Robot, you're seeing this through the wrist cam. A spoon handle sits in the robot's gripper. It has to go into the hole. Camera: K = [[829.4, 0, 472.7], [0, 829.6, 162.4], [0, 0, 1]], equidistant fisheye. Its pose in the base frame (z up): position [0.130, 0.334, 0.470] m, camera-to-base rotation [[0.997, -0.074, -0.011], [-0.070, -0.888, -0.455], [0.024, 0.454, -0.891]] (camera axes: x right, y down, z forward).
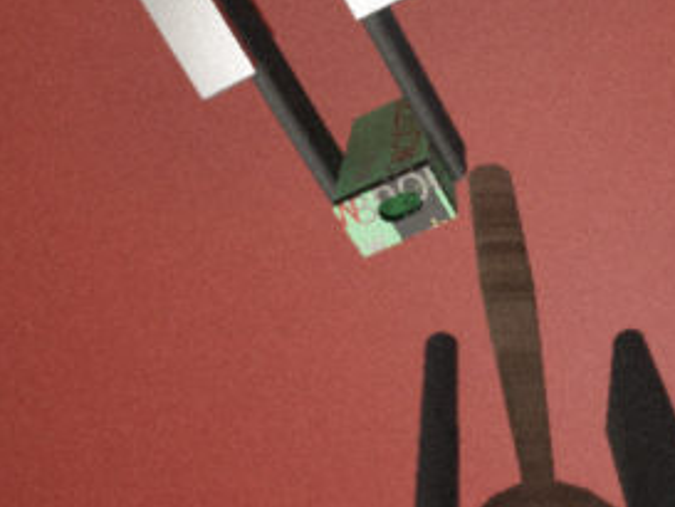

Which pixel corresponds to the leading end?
(488, 169)
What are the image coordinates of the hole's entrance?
(399, 207)
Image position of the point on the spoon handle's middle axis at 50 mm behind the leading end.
(509, 297)
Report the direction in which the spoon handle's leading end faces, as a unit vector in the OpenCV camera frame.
[-0.06, -0.44, 0.90]
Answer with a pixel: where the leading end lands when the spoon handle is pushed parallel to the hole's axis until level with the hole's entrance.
(486, 158)
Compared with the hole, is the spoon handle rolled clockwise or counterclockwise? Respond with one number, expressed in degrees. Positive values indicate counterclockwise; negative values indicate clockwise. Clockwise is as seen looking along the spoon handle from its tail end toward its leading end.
-26
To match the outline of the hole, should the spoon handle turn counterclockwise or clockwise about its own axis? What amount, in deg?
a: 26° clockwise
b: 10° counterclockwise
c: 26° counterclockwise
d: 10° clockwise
c
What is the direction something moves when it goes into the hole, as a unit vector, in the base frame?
[-0.01, -0.01, -1.00]
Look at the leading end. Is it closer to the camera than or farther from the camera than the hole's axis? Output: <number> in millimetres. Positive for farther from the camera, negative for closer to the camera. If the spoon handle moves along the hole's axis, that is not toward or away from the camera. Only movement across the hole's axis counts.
-12.9
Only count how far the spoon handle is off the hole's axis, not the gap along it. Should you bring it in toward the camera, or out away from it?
Out away from it
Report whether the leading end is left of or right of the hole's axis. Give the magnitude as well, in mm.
Right, 20.6 mm
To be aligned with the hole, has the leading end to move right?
No
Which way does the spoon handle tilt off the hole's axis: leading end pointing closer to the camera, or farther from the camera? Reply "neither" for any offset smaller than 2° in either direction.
neither
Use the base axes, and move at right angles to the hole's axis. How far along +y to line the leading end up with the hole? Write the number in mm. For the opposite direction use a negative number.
-11.2
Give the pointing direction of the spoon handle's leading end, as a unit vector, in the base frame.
[-0.03, -0.01, -1.00]
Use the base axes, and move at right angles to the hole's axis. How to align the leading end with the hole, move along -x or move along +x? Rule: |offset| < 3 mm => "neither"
-x
